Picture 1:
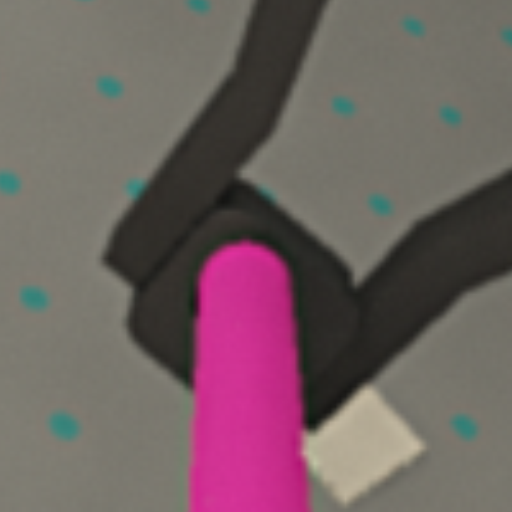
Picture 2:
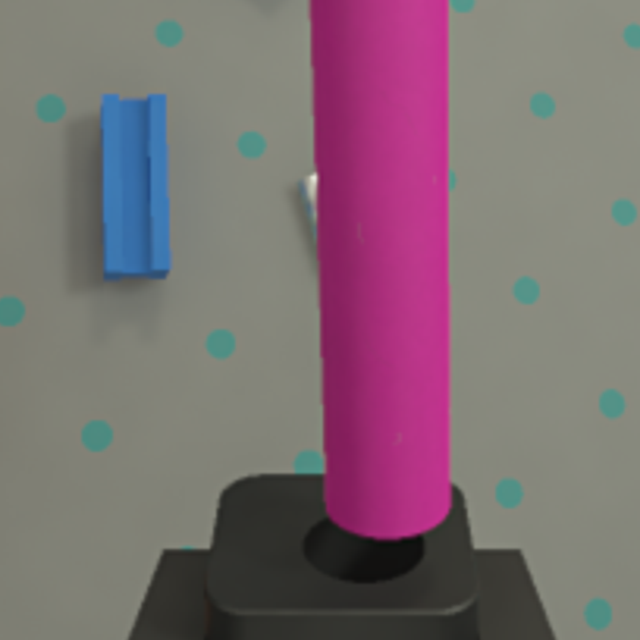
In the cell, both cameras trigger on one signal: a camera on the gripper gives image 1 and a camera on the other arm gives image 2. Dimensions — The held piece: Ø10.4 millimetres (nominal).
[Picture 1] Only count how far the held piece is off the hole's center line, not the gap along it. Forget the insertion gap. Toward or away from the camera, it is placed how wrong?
Too much toward the camera
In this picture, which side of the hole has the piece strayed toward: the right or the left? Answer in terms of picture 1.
It has strayed toward the right.
